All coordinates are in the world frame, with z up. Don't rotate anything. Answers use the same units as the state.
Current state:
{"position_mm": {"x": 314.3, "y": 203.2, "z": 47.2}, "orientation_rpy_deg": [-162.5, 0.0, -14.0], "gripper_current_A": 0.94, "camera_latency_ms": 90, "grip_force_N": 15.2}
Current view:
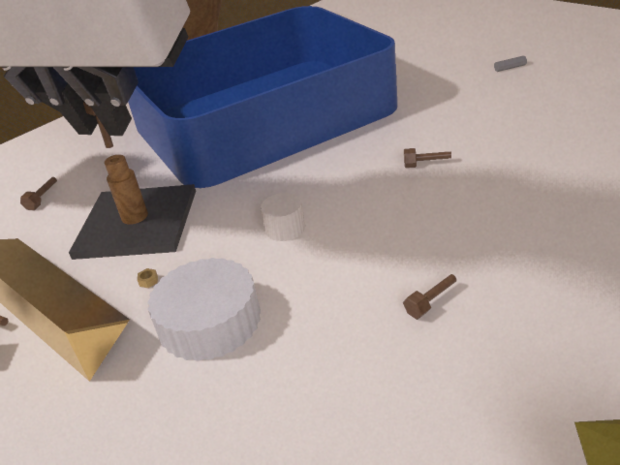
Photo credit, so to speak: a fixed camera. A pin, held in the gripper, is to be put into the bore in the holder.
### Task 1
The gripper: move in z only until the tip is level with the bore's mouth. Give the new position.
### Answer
{"x": 314.3, "y": 203.2, "z": 38.6}
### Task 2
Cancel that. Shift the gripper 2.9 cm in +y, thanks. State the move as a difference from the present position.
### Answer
{"x": 0.0, "y": 29.0, "z": 0.0}
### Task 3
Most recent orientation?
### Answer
[-162.5, 0.0, -14.0]
